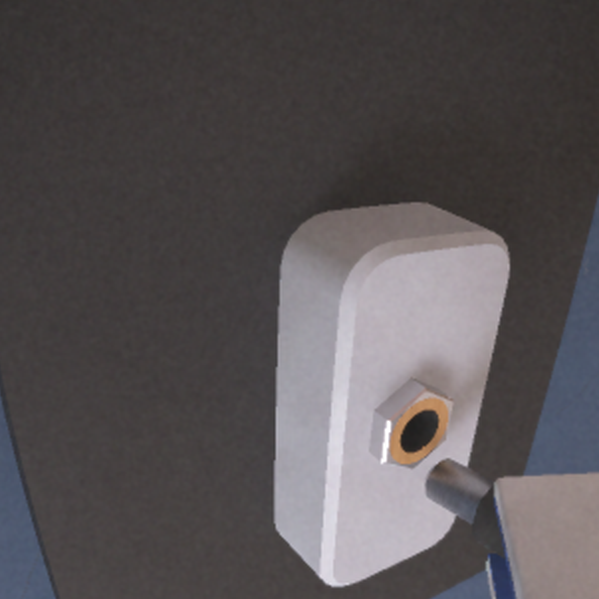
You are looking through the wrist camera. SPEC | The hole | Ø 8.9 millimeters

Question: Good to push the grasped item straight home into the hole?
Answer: No. Swing the grasped item's rear end 8 degrees toward the bottom of the picture, pivoting on its tip. Move the grasped item 5 mm toward the top of the picture and 10 mm toward the viewer. Then slide it straight in.
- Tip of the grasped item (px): [435, 476]
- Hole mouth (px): [419, 431]
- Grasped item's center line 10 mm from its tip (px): [477, 500]
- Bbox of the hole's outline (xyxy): [399, 409, 438, 453]
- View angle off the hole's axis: 54 degrees
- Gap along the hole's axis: 2 mm
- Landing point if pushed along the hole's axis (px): [427, 470]
